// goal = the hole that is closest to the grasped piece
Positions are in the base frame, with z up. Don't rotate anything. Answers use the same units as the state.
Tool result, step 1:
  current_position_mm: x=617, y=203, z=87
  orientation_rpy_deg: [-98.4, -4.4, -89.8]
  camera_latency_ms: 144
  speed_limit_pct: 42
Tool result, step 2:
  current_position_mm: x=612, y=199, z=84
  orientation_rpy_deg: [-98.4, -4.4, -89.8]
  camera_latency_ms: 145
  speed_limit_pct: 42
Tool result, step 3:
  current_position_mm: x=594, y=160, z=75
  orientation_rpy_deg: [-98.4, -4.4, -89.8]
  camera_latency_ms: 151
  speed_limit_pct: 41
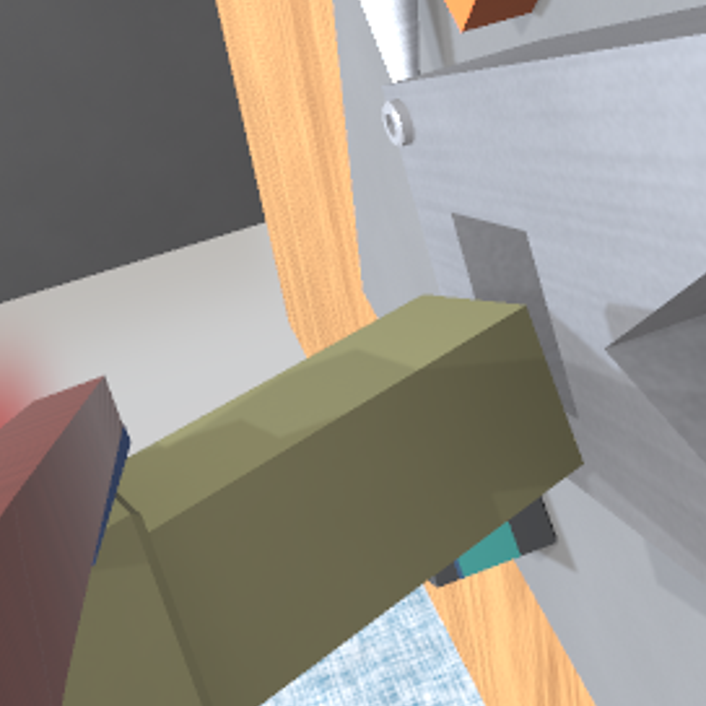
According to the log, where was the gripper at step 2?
x=612, y=199, z=84
